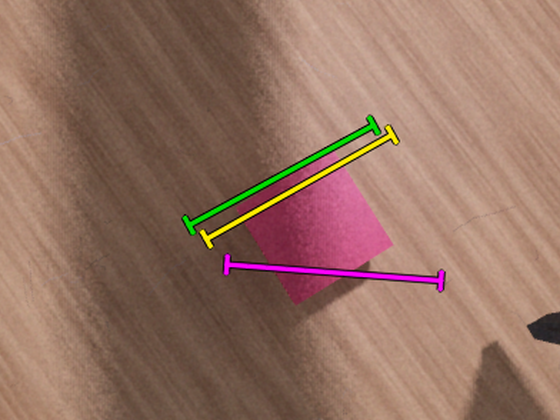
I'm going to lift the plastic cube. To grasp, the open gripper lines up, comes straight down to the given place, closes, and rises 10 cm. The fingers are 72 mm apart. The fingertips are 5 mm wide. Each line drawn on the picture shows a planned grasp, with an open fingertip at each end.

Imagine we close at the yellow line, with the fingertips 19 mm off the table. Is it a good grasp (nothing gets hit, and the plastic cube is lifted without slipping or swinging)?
Yes.
